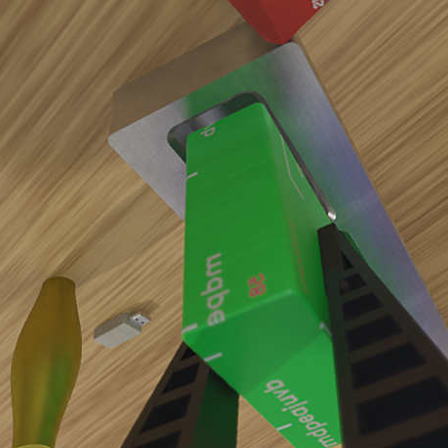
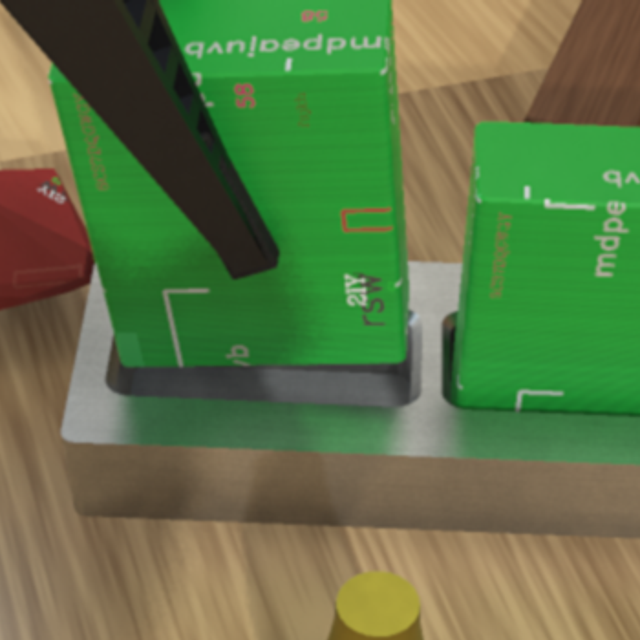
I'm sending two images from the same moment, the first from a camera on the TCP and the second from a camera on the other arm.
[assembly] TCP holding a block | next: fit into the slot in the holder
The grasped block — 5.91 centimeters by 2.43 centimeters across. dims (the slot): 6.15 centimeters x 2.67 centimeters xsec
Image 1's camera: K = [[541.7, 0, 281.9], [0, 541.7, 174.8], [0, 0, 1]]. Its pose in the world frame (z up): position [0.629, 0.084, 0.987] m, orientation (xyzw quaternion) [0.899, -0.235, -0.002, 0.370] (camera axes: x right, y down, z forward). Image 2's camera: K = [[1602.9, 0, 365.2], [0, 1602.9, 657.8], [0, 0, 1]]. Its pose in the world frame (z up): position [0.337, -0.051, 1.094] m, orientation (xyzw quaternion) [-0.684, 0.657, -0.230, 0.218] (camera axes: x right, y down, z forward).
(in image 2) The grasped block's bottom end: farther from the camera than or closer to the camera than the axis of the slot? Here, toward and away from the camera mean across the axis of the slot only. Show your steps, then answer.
Image 2: leading end at (267, 326), slot at (266, 350)
Image 1: leading end at (268, 188), slot at (259, 181)
Let g be the gap along the axis, d the offset away from image 2's camera, and s the offset to the right in image 2
s ≈ 0.2 mm
In image 2 it looks 4.8 mm out along the axis: 0.74 g + 0.67 d = 4.8
In image 1 it looks 2.0 mm across the axis (right is positive): 0.92 d + 0.4 s = 2.0
Solving: g = 4.6 mm, d = 2.1 mm
Answer: farther

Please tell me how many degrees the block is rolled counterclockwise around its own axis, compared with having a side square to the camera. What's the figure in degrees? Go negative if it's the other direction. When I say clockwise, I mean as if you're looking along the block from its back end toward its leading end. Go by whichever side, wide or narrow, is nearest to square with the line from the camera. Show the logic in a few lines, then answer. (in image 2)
Across its leading end, its midline runs from (131, 329) to (405, 324)
Square to the camera, that would run from (129, 347) to (403, 306)
So it's rolled about 11° clockwise
Answer: -11

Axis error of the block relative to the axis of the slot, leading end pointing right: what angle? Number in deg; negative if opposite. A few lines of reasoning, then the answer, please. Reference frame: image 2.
Leading end at (267, 326)
50 mm back along its center line: (234, 120)
If it were straight, that would be at (261, 119)
The difference has a component of 26.2 px left
At about 5.44 px/mm, that's 26.2 / 5.44 = 4.8 mm
Its back end leans asin(4.8 / 50) = 6° that way, so its leading end points right
Answer: 6

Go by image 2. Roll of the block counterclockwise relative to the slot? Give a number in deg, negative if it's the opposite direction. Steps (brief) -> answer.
Across its leading end, its midline runs from (131, 329) to (405, 324)
Matched to the slot, that would run from (130, 331) to (405, 322)
So it's rolled about 1° clockwise
Answer: -1
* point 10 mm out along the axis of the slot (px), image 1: (264, 203)
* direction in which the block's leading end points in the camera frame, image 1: [-0.12, -0.61, 0.79]
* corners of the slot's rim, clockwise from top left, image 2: (128, 302), (413, 314), (411, 400), (113, 388)
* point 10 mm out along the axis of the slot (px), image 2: (265, 313)
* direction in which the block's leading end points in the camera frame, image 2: [0.07, 0.60, 0.80]
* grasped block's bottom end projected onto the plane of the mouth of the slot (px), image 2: (267, 343)
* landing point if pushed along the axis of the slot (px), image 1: (265, 178)
